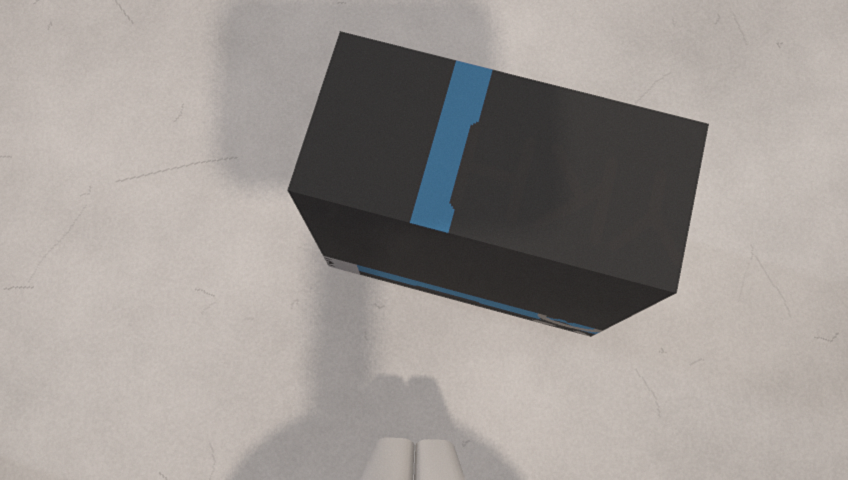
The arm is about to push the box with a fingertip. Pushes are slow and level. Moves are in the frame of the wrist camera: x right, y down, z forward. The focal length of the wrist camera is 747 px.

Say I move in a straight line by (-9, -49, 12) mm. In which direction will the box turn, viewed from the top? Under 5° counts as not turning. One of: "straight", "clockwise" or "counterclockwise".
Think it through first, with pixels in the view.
The push goes from (414, 460) to (370, 213).
In the view, it goes mostly up.
The center of mass is at (485, 207). Projected to the push's height, it's at (483, 211).
The push's line passes left of the center of mass.
Pushing up, left of the center of mass, turns it clockwise.
Answer: clockwise
